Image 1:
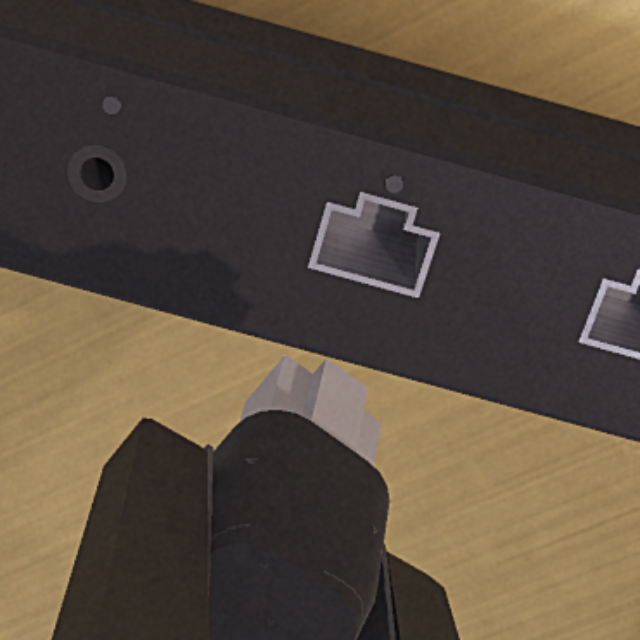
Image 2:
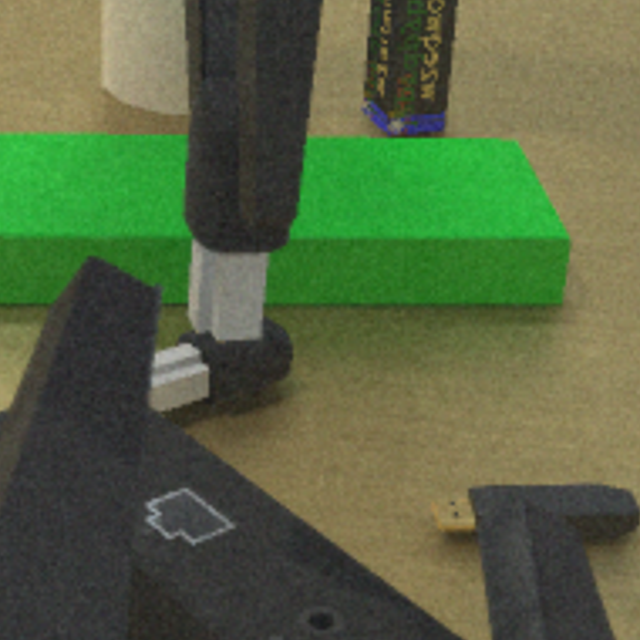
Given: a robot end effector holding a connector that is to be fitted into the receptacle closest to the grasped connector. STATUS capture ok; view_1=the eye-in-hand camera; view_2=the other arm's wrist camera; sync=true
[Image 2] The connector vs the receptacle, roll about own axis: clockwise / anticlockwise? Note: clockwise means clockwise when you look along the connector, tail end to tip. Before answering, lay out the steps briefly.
Across its tip, its midline runs from (198, 323) to (256, 319)
Matched to the receptacle, that would run from (203, 328) to (251, 314)
So it's rolled about 21° clockwise
Answer: Clockwise
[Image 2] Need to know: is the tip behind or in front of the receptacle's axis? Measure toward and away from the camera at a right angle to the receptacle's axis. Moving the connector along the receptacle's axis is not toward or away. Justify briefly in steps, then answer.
Image 2: tip at (227, 321), receptacle at (189, 515)
Image 1: tip at (313, 410), receptacle at (373, 250)
Let g be the gap along the axis, d the offset away from image 2's camera, and s the offset to the right in image 2
s ≈ 5.1 mm
In image 2 it looks 28.7 mm out along the axis: 0.82 g + 0.57 d - 0.01 s = 28.7
In image 1 it looks -4.2 mm across the axis (right is positive): 0.67 d - 0.74 s = -4.2
Solving: g = 35.5 mm, d = -0.6 mm
Answer: In front
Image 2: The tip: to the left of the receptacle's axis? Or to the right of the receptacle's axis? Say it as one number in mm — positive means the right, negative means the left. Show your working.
Tip at (227, 321), receptacle at (189, 515)
Gap along the axis ≈ 35.5 mm
Pushed straight in, it lands at (221, 518)
Its miss has a component of 32.1 px to the right
Scale that way ≈ 6.3 px/mm
Offset = 32.1 / 6.3 = 5.1 mm
Answer: +5.1
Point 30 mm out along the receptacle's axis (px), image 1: (362, 363)
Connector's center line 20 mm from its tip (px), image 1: (287, 518)
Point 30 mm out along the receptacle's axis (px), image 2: (192, 351)
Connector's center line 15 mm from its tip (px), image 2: (235, 230)
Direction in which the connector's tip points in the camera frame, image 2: [-0.10, 0.86, 0.50]
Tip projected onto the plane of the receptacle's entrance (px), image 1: (334, 270)
